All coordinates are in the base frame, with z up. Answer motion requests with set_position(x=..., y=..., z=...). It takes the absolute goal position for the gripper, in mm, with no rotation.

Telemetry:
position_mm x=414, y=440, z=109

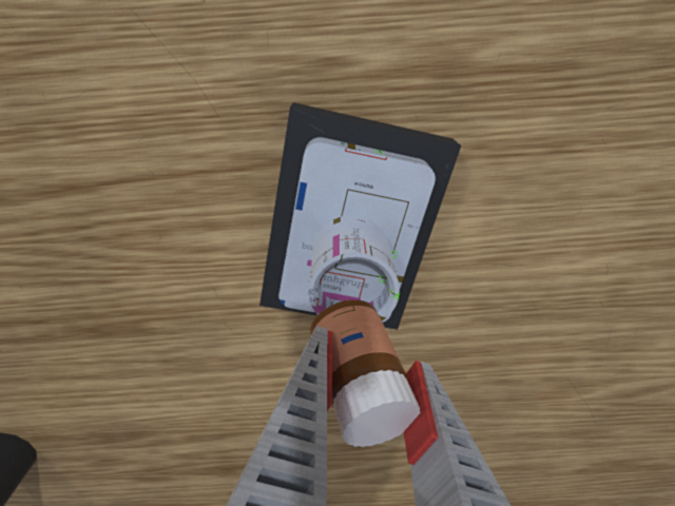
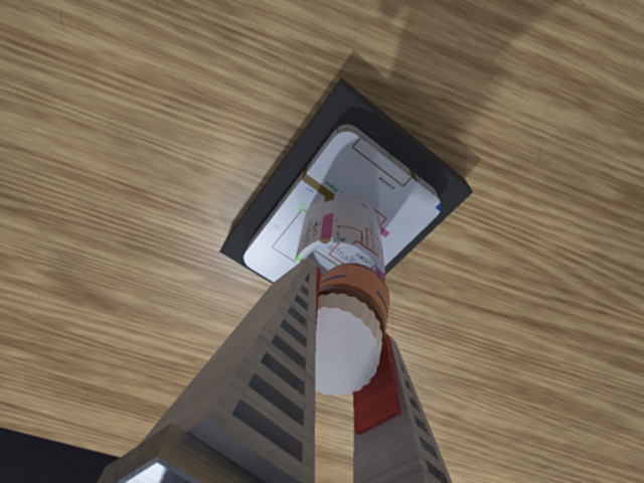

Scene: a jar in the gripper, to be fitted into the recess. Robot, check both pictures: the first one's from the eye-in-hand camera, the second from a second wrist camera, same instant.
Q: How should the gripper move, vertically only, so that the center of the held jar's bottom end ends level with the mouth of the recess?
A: set_position(x=414, y=440, z=93)
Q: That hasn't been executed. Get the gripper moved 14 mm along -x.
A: set_position(x=400, y=440, z=109)
